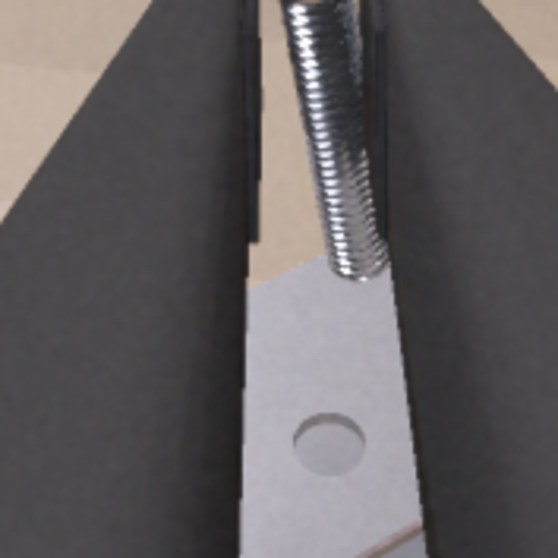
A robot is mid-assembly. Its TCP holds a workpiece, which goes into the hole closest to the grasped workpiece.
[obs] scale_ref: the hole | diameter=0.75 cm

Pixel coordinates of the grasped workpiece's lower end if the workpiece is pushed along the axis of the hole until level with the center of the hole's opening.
(358, 461)
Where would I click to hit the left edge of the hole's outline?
(292, 443)
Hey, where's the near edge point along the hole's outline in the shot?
(329, 476)
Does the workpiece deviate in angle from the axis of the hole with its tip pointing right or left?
Right
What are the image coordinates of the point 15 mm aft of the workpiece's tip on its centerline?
(339, 136)
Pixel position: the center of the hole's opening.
(329, 443)
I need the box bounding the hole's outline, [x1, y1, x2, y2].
[292, 412, 366, 476]
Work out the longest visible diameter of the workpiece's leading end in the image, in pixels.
64
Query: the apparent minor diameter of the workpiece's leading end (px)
50
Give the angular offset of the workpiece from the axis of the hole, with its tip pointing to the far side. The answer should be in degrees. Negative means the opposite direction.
+1
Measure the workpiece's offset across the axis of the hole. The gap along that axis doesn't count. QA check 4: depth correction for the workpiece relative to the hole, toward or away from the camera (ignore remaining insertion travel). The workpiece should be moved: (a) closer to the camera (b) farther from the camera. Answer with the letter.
b
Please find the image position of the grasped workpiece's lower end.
(359, 257)
